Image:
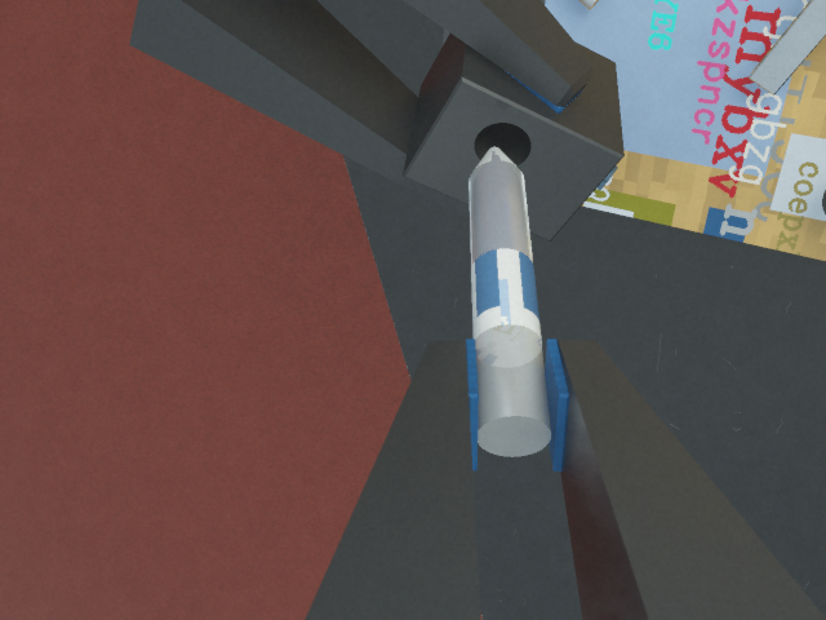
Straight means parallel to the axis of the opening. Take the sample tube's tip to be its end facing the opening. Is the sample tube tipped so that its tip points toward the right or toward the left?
Its tip points toward the left.
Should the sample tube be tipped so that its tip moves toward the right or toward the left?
Its tip should move toward the right.
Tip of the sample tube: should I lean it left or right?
Right.
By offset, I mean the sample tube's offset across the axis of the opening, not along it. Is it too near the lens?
Yes
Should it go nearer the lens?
No
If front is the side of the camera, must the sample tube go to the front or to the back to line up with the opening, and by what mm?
To the back, 5.5 mm.
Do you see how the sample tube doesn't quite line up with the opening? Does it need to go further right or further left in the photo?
It needs to go further right.
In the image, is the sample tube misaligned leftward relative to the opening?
Yes
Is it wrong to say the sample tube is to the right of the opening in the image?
Yes
